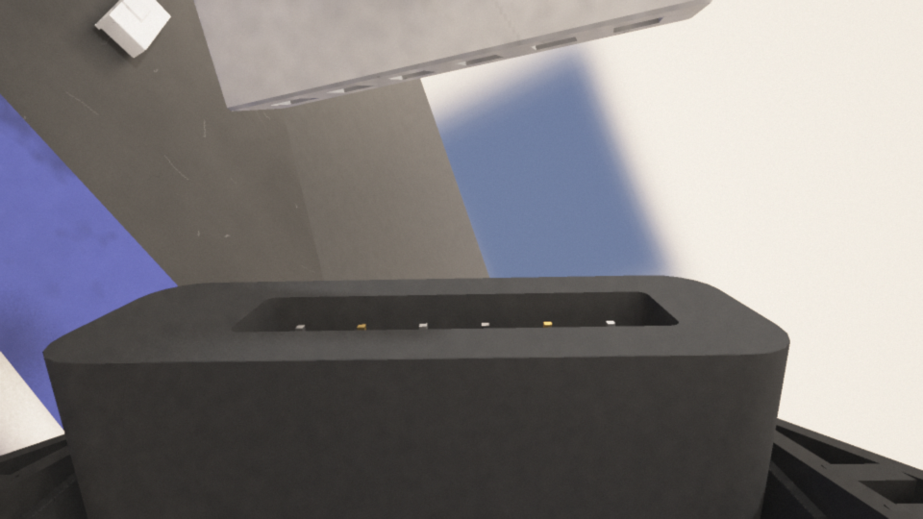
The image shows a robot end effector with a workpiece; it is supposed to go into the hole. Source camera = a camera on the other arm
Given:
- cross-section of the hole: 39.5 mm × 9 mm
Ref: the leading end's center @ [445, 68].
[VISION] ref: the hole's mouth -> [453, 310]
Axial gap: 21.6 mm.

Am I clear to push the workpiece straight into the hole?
No. Tilt the workpiece's rear end 9 degrees right and 2 degrees away from the camera, pivoting on its leading end. Turn it 15 degrees counterclockwise, as seen from its rear end. Then slide it straight in.
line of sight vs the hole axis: 69 degrees
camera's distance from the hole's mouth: 4.5 cm
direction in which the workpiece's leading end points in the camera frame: [0.18, 0.94, 0.29]
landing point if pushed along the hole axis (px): [452, 310]
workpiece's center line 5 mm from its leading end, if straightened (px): [443, 1]
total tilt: 9 degrees
